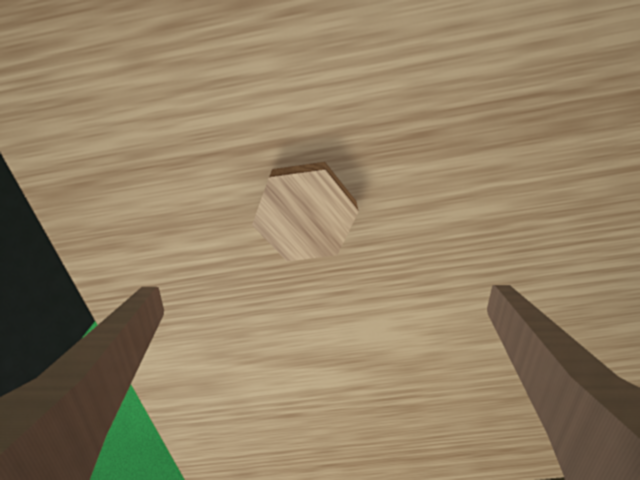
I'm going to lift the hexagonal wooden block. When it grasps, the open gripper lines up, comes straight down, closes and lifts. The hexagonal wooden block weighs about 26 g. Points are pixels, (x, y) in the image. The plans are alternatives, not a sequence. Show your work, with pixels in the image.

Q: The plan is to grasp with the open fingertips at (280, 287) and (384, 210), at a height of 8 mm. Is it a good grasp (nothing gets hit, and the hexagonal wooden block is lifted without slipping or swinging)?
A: Way in: clear.
The fingers overlap it by 8 mm from their tips.
They only catch its edge, so the first finger pushes it aside.
Answer: No

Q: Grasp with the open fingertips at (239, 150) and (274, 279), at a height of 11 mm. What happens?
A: Way in: clear.
The fingers overlap it by 4 mm from their tips.
They meet a corner or a slope.
That's too steep for friction to hold.
Answer: It slips out as the fingers close.

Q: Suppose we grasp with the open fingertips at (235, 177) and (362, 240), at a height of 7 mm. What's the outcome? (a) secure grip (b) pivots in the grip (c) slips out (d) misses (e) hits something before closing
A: Way in: clear.
The fingers overlap it by 9 mm from their tips.
Width at the pads: 56 mm
Once gripped, the pads press on it about 5° from head-on.
Weight: about 26 g
Center of mass: (305, 212), 1 mm horizontally from the middle of where it's gripped
The pads can hold that.
Answer: a

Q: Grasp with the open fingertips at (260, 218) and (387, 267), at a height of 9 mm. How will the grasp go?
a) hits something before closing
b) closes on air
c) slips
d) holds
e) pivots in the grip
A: Way in: a finger hits the hexagonal wooden block at (256, 215).
Answer: a

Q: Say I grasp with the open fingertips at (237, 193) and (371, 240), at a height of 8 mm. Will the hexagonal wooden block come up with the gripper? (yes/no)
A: Way in: clear.
The fingers overlap it by 8 mm from their tips.
Width at the pads: 55 mm
Once gripped, the pads press on it head-on.
Weight: about 26 g
Center of mass: (305, 212), 3 mm horizontally from the middle of where it's gripped
The pads can hold that.
Answer: yes

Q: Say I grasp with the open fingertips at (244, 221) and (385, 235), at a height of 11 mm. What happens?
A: Way in: clear.
The fingers overlap it by 5 mm from their tips.
Width at the pads: 58 mm
Once gripped, the pads press on it about 5° from head-on.
Weight: about 26 g
Center of mass: (305, 212), 9 mm horizontally from the middle of where it's gripped
The pads can hold that.
Answer: It's held firmly, and lifts cleanly.

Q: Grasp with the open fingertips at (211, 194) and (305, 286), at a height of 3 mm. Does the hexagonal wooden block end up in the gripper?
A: Way in: clear.
Between the pads: nothing. They close 5 mm to the side of it.
Answer: No.
